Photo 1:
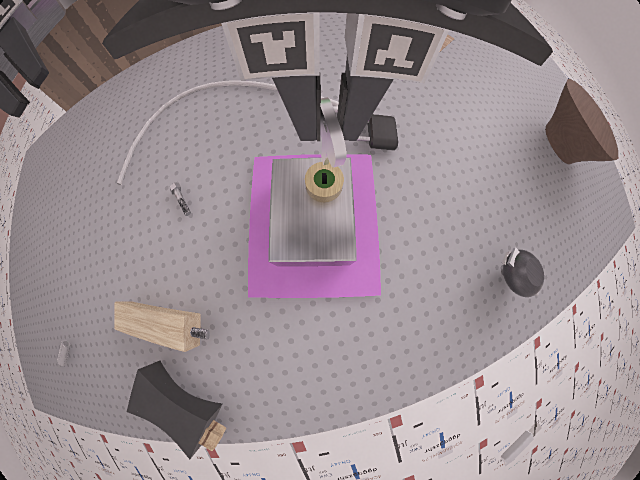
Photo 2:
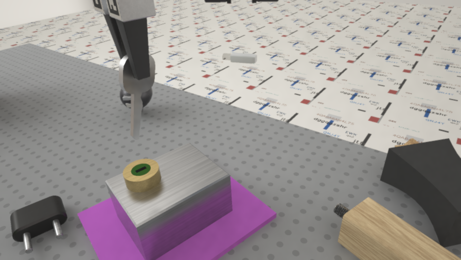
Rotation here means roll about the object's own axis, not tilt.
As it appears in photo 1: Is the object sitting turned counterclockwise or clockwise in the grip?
Counterclockwise
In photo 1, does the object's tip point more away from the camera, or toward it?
Away
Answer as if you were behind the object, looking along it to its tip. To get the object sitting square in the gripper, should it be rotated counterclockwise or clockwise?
Clockwise
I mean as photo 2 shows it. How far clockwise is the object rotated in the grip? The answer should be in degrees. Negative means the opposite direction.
-16
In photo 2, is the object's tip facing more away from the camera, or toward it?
Away
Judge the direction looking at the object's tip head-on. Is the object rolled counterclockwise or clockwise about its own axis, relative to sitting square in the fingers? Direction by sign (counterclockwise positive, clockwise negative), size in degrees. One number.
-16
